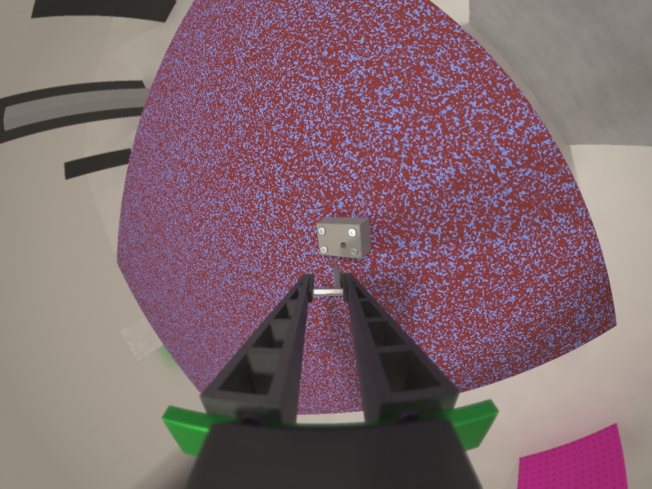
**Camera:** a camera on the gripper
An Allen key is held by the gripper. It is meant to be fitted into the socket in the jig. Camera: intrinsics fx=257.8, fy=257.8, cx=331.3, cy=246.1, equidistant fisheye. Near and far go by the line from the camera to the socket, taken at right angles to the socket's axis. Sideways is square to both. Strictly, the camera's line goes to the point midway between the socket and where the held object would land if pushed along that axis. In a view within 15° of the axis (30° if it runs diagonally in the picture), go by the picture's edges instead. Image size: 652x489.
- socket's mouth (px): (343, 245)
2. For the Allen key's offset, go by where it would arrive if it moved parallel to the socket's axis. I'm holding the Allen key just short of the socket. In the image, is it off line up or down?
down
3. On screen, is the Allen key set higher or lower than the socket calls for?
lower
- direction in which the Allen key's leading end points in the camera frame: [-0.02, -0.23, 0.97]
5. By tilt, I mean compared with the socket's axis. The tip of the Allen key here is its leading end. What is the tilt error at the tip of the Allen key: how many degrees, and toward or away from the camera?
26° away from the camera
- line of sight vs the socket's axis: 32°
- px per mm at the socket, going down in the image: 1.3
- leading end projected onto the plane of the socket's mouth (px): (338, 265)
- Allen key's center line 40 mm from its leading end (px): (338, 288)
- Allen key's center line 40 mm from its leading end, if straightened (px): (308, 293)
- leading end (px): (336, 268)
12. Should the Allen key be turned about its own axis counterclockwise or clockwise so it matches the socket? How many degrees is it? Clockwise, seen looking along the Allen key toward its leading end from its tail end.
Can't tell exactly from this view: somewhere between 11° clockwise and 32° counterclockwise. A closer look or another angle would help.
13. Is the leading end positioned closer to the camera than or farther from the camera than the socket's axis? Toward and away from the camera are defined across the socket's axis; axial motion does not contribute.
farther
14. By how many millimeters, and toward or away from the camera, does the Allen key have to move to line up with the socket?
15.6 mm toward the camera.
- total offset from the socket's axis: 18.2 mm
